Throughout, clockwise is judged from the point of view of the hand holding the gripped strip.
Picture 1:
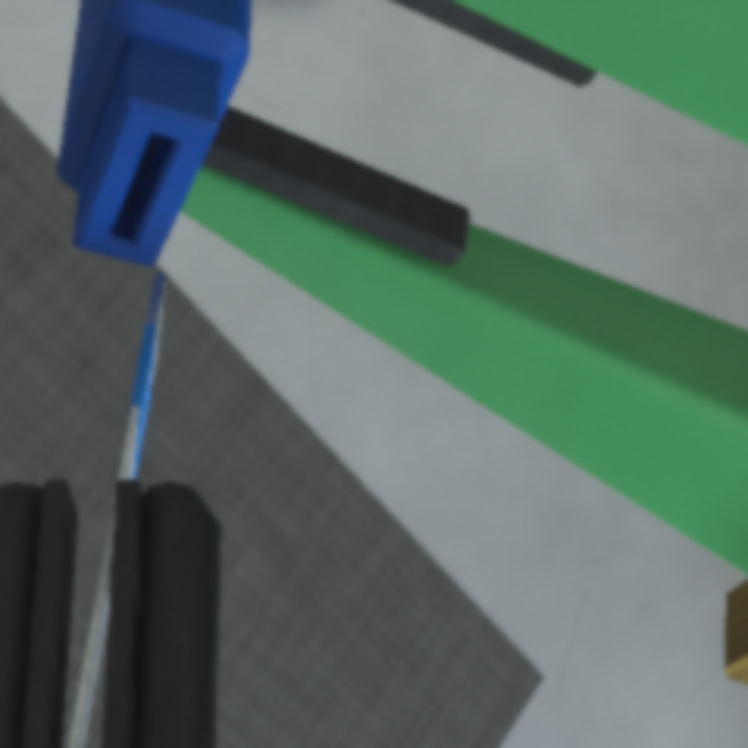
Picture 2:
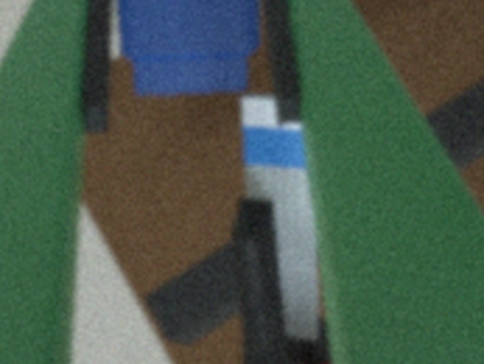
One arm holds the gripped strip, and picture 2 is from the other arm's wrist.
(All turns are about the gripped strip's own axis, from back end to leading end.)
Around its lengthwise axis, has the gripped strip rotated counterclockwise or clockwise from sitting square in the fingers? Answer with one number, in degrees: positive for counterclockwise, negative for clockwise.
-8

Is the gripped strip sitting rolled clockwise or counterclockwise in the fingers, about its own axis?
clockwise
